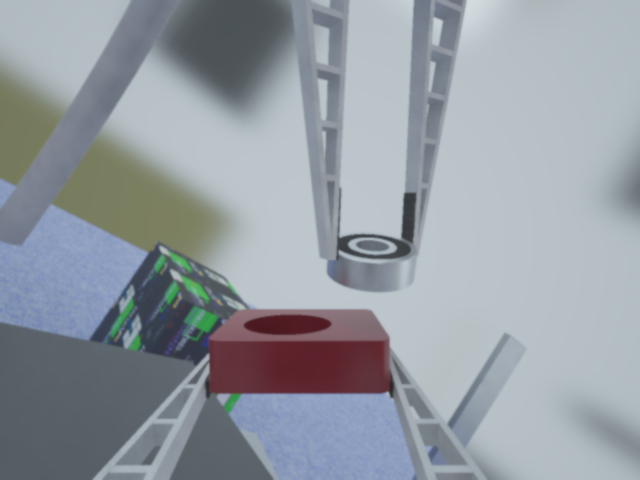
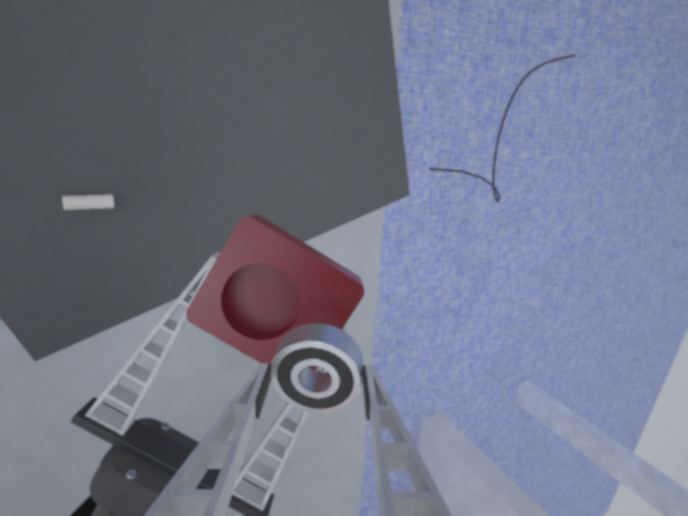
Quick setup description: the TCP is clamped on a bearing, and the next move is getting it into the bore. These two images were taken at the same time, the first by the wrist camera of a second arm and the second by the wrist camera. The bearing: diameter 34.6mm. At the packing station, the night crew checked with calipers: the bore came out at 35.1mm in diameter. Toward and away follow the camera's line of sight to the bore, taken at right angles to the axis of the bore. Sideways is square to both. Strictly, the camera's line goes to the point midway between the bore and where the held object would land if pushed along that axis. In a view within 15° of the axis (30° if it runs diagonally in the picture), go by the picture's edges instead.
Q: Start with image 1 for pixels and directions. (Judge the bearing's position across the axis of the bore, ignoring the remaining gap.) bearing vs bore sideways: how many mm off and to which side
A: 32.7 mm, right
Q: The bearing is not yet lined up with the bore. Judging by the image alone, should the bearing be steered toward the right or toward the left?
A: Toward the left
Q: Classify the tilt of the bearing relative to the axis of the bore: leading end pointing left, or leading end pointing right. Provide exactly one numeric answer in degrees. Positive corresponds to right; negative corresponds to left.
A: -2.6
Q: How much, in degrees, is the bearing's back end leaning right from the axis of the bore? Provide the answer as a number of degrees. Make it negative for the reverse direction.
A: 2.6
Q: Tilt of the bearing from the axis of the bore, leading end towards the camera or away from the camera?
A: Away
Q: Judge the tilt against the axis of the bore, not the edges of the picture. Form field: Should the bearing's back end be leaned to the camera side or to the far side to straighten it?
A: The back end should be leaned 17.9° to the far side.
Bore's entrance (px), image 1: (288, 323)
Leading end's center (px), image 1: (369, 272)
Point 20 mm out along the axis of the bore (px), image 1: (287, 273)
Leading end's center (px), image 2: (320, 359)
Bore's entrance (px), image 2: (260, 302)
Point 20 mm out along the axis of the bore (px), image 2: (251, 315)
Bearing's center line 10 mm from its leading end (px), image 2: (315, 376)
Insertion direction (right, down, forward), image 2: [-0.01, -0.15, 0.99]
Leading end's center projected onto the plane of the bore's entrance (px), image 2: (322, 341)
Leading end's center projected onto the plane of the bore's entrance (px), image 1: (369, 324)
